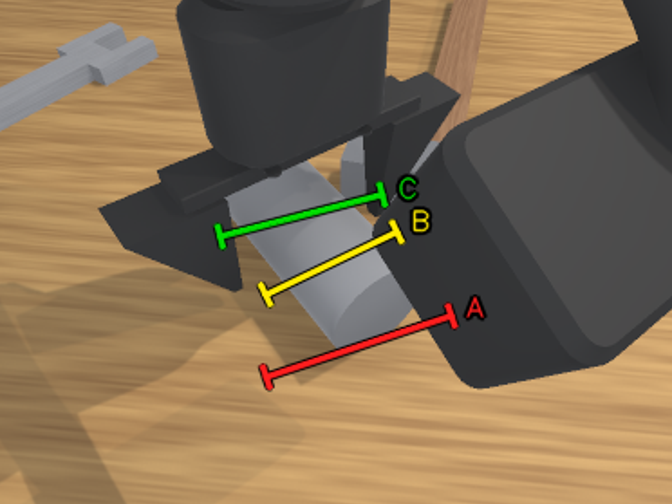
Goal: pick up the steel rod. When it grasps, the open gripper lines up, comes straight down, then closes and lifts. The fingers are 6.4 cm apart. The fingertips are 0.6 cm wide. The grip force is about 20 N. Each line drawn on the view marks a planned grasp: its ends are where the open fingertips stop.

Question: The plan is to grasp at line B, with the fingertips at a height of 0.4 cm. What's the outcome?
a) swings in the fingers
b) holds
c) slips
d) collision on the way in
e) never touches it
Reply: b
